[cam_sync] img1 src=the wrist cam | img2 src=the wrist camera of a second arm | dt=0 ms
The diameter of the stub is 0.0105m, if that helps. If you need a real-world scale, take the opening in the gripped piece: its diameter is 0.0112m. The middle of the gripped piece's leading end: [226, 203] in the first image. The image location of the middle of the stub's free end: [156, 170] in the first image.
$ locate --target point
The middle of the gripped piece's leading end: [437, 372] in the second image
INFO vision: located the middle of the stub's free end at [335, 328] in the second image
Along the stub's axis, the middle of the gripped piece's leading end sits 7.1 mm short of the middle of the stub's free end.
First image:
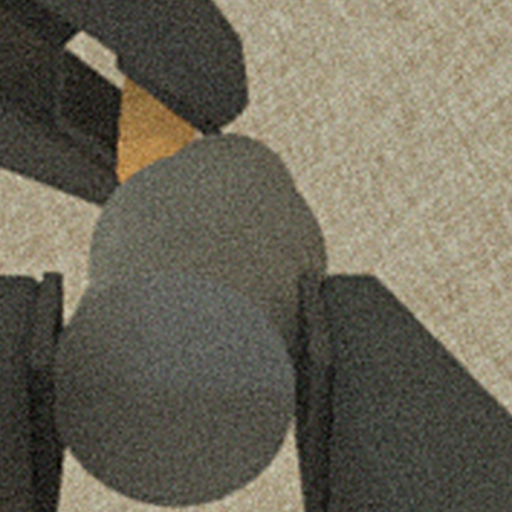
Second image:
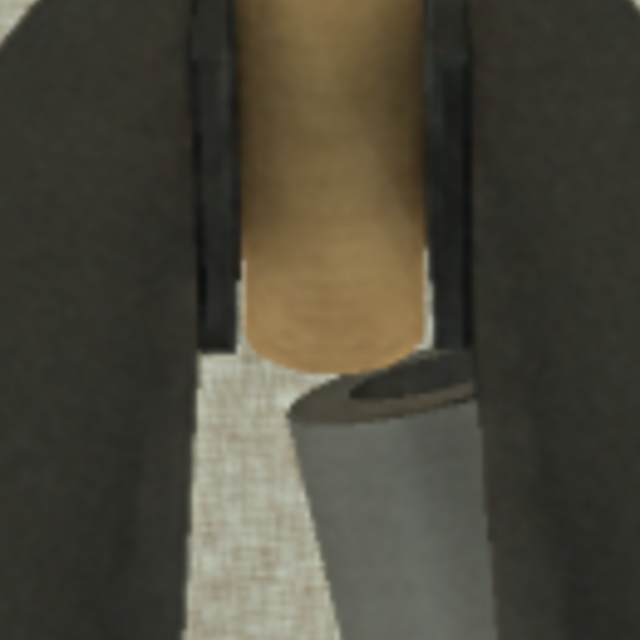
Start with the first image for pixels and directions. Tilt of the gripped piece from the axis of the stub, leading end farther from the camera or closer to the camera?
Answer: farther
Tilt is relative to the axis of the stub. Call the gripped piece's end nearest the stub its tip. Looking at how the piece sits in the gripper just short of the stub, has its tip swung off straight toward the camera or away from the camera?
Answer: Its tip has swung 22.9° away from the camera.
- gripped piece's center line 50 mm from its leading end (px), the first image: [194, 313]
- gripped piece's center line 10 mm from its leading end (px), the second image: [476, 532]
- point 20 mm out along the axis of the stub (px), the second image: [340, 623]
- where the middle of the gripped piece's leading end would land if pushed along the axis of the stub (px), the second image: [437, 268]
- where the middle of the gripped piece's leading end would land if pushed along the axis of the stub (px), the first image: [225, 173]
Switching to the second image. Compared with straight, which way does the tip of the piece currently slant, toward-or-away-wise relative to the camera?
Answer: Away from the camera
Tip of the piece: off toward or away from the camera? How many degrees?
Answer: Away, 19.6°
